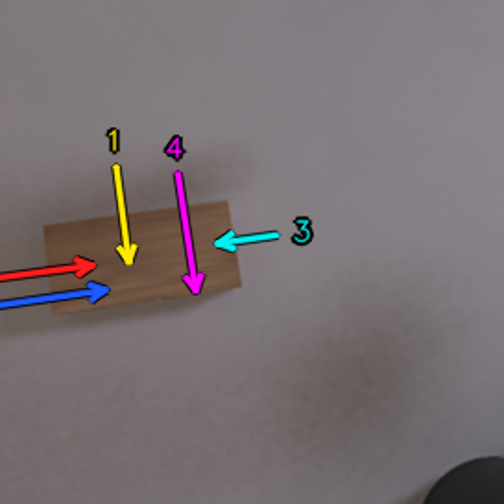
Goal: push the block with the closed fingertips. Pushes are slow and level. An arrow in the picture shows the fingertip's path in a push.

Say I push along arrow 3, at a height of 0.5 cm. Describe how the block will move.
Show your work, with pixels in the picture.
The push goes from (276, 235) to (218, 243).
In the picture, it goes mostly left.
The center of mass is at (142, 258).
The push's line passes through the center of mass.
Pushing left, through the center of mass, slides it with almost no turn.
Answer: It slides along with almost no turn.
